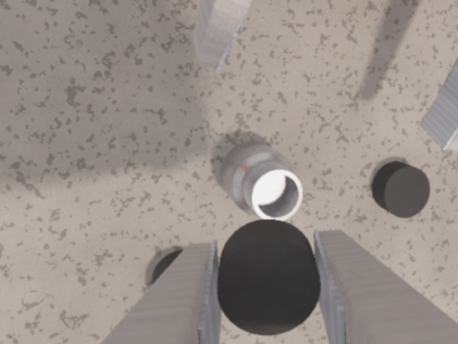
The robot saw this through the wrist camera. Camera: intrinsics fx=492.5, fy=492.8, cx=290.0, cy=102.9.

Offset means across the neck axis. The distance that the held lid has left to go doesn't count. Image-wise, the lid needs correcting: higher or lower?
Higher

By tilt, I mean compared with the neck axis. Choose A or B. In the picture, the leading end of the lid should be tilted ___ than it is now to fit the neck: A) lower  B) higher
A

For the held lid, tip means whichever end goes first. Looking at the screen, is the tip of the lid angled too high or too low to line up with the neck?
Too high

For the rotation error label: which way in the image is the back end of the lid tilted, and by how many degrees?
Left, 14°

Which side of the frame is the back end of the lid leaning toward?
Left

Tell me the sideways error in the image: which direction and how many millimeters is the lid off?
Left, 17.1 mm

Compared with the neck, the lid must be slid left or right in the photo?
Right

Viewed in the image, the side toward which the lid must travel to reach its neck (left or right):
Right
